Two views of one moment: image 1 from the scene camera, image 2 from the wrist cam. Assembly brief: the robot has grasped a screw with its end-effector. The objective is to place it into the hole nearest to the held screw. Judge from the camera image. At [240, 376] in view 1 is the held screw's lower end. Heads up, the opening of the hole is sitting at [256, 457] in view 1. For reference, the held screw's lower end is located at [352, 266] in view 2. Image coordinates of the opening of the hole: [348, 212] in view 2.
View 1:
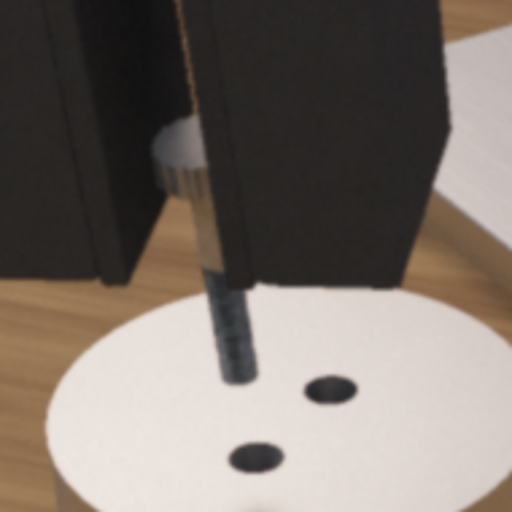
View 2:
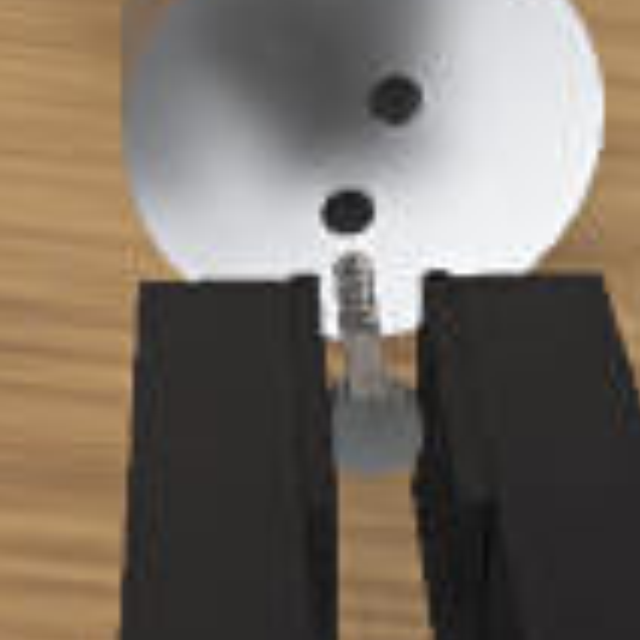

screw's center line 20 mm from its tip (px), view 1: [201, 141]
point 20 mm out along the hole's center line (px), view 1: [238, 226]
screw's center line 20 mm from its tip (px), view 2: [372, 436]
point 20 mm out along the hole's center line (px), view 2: [383, 352]
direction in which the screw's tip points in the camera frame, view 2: [-0.03, -0.48, 0.88]
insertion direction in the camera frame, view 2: [-0.08, -0.42, 0.90]
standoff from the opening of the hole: 8 mm
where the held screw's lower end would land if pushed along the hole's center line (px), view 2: [340, 217]
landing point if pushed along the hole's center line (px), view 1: [246, 460]

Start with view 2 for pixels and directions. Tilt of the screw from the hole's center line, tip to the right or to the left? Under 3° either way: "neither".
right

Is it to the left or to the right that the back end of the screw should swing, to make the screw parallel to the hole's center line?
right

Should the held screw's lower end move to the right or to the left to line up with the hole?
right

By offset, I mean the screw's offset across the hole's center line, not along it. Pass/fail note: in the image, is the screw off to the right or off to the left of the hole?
Off to the left

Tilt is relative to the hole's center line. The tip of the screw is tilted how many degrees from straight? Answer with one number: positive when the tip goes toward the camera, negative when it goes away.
+3°

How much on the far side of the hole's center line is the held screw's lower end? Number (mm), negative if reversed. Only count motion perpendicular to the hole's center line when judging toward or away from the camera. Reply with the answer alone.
0

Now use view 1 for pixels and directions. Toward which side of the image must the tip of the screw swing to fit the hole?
Left
